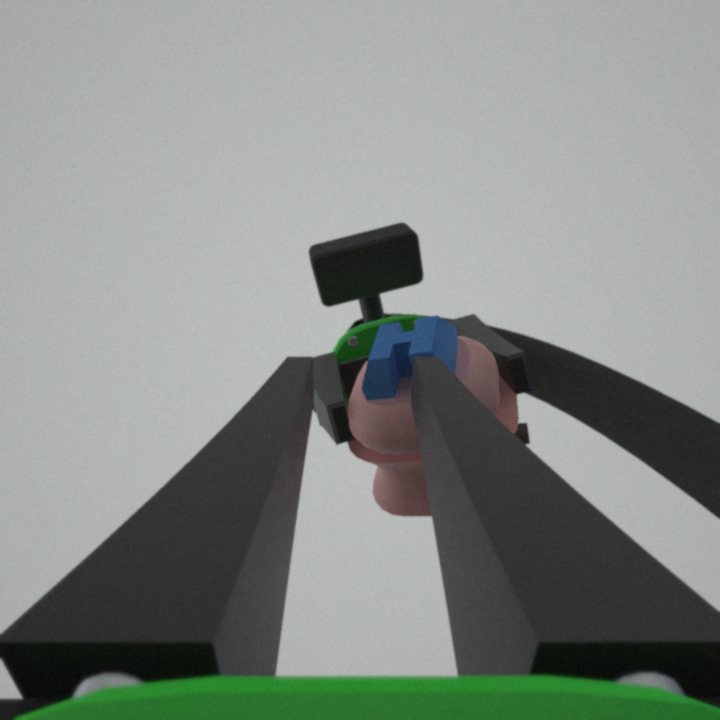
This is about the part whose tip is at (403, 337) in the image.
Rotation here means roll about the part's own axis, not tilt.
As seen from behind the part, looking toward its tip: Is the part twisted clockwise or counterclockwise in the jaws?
counterclockwise
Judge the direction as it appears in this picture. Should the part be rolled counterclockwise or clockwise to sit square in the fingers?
counterclockwise
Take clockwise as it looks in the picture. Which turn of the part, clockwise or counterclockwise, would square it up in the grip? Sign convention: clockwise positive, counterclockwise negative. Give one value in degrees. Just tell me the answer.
-24
